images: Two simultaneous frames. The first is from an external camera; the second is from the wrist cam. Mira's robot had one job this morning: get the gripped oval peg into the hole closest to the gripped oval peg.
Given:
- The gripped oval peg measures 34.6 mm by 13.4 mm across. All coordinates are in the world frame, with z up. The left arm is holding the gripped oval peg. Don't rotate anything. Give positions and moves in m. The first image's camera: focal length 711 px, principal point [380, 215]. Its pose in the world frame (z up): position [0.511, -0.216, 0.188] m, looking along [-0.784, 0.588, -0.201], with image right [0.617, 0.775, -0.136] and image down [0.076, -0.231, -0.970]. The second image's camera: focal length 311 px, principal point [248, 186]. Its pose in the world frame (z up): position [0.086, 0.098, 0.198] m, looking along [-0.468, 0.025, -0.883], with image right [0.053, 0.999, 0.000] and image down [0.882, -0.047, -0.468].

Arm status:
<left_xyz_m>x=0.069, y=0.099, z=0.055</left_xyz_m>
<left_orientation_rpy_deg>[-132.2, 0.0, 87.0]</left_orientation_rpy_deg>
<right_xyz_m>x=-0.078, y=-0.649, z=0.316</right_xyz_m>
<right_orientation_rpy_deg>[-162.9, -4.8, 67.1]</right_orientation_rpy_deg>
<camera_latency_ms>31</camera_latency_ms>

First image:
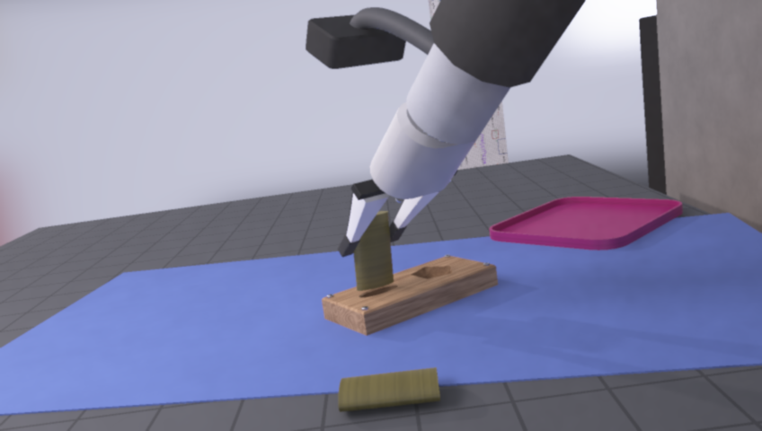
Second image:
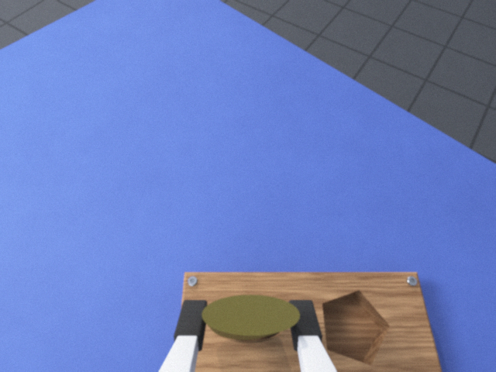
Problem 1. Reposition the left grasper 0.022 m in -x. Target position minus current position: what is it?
x=-0.022, y=0.000, z=0.000
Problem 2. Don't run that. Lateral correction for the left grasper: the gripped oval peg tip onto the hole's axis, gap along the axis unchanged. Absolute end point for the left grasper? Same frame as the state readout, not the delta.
x=0.069, y=0.102, z=0.055
